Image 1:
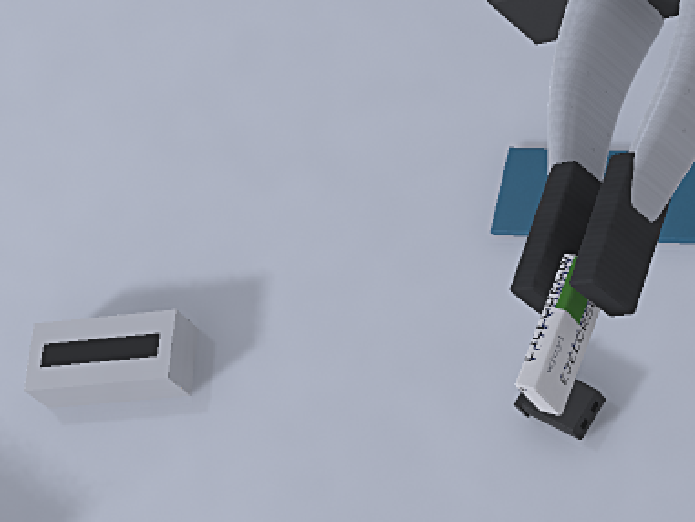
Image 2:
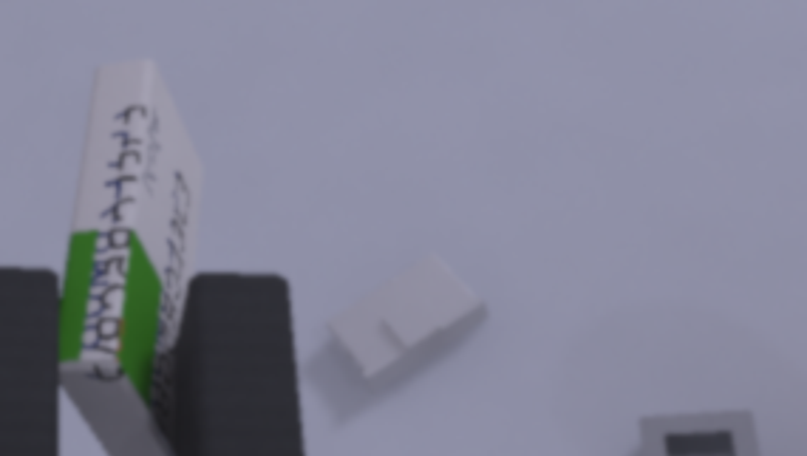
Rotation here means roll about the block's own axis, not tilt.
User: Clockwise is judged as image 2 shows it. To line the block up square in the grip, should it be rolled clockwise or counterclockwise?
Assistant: Clockwise
